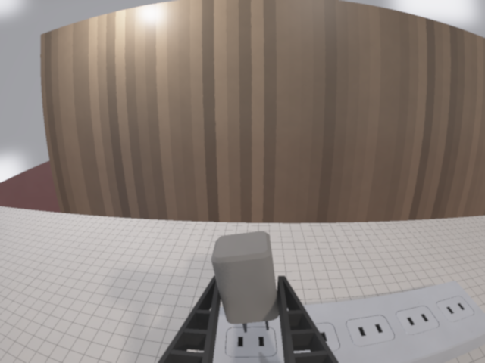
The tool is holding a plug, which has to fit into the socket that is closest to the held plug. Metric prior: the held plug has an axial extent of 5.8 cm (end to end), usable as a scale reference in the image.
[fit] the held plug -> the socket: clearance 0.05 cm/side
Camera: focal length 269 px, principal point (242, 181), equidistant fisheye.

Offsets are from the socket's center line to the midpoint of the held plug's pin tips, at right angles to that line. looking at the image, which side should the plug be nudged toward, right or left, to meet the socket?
left
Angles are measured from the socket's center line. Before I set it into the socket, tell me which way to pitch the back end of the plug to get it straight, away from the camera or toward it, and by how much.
Toward the camera by 3.5°
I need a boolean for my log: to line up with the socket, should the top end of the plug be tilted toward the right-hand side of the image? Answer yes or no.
yes
